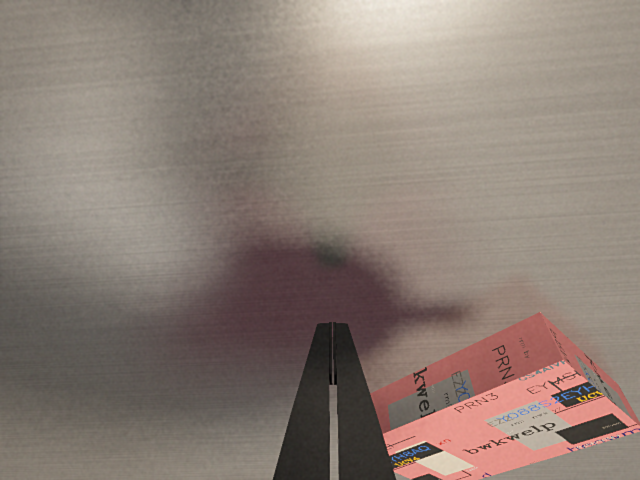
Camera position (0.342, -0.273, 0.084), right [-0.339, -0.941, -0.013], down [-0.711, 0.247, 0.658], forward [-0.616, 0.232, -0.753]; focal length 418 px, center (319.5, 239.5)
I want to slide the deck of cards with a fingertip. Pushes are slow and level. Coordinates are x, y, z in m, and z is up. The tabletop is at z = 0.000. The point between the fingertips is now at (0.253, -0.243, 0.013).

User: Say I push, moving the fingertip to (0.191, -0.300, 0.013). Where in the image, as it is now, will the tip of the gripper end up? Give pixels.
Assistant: (552, 401)

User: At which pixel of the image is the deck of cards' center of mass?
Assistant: (480, 417)

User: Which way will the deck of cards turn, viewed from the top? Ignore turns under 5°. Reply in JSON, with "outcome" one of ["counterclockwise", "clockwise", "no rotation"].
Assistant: {"outcome": "clockwise"}

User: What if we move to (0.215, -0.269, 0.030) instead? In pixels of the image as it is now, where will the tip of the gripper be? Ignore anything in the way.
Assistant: (460, 437)
